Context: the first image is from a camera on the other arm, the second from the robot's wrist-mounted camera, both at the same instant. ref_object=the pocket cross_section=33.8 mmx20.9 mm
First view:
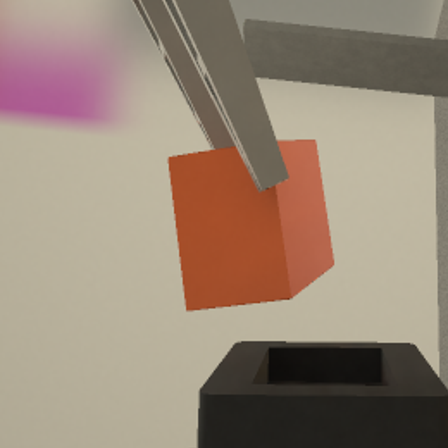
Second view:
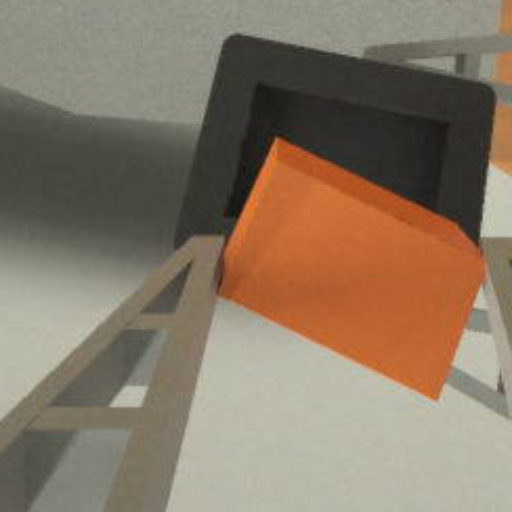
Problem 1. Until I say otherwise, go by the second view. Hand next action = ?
Swing the held workpiece's tail end 3° left and 10° up in the image, pivoting on its leading end. Turn it 13° counterclockwise, as seen from its tail end. Shift the held workpiece 0.97 cm up in the image. Then push it straight in.
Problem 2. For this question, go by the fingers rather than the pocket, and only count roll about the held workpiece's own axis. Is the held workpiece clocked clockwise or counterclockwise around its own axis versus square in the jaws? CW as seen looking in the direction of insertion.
Clockwise
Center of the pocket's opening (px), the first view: [324, 363]
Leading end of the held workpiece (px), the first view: [267, 286]
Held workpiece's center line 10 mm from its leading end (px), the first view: [259, 225]
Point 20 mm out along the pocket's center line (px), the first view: [326, 238]
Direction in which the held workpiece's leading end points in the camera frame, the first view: [0.15, 0.98, -0.14]
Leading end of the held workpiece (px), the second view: [342, 236]
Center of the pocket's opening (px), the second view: [341, 166]
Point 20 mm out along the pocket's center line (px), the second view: [344, 161]
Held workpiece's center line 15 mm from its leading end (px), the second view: [350, 261]
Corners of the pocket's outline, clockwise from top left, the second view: [254, 79], [453, 119], [434, 259], [223, 216]
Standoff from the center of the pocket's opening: 1.23 cm
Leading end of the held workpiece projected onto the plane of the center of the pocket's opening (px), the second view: [340, 234]
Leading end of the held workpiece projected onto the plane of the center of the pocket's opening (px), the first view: [265, 365]
